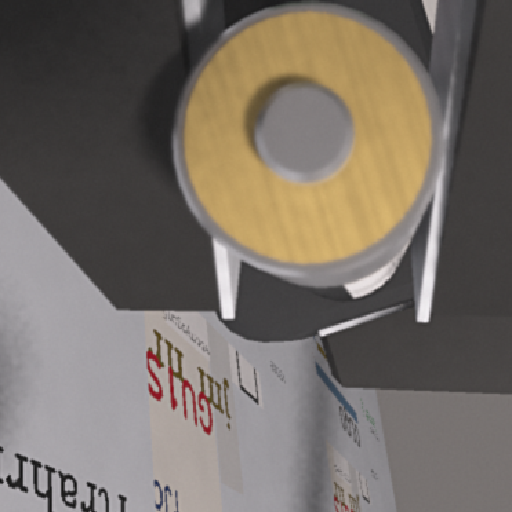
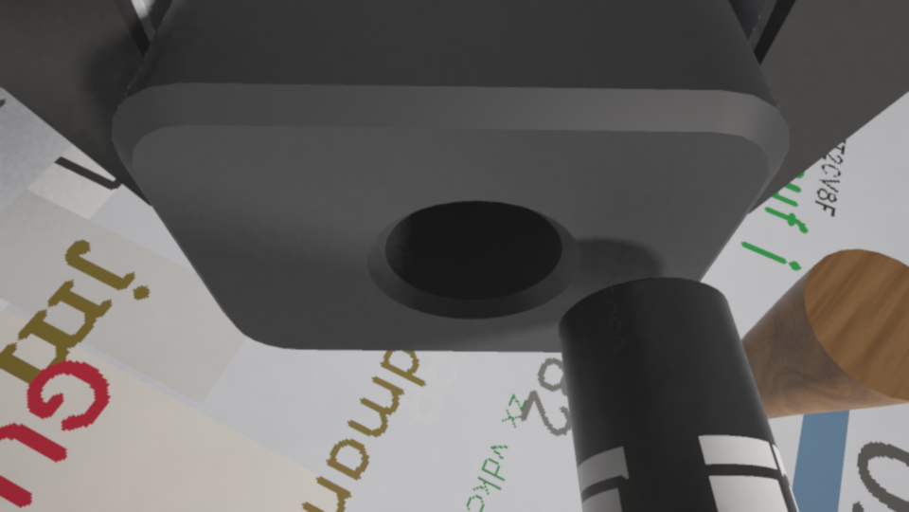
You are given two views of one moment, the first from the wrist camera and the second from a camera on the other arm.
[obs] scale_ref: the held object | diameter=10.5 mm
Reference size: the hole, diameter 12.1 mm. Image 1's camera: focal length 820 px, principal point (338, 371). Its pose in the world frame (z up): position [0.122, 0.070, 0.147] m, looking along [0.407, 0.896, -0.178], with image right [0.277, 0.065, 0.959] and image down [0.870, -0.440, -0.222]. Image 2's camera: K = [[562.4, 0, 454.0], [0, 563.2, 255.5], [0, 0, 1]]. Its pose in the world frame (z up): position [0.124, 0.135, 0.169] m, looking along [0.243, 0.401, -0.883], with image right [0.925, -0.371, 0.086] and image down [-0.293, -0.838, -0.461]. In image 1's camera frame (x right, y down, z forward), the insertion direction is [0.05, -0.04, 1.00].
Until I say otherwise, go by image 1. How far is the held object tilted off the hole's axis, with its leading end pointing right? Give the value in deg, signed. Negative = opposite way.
-1
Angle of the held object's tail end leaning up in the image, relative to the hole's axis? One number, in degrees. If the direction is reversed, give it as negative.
-1
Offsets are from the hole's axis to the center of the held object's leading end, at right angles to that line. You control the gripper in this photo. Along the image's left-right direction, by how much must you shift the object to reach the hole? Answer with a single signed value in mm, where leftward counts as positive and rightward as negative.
+3 mm
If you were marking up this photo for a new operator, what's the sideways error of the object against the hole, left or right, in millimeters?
Right, 3 mm
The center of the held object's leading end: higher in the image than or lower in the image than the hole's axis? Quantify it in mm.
lower, 10 mm
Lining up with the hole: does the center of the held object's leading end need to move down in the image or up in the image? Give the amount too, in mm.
up, 10 mm
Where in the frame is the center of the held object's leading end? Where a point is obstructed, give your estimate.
(344, 244)
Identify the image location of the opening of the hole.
(313, 141)
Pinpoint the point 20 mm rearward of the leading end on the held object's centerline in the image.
(335, 217)
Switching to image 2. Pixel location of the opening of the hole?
(473, 269)
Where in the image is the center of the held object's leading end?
(639, 316)
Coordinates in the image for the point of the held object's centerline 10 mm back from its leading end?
(676, 479)
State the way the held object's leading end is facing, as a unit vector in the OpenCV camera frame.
[-0.02, -0.82, 0.57]
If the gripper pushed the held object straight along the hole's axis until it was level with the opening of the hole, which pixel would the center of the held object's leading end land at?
(630, 271)
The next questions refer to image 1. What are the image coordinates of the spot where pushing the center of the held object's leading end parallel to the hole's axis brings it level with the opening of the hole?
(346, 248)
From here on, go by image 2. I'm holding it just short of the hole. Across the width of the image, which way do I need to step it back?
To the left.
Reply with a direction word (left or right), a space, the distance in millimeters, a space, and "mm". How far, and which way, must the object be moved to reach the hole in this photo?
left 10 mm
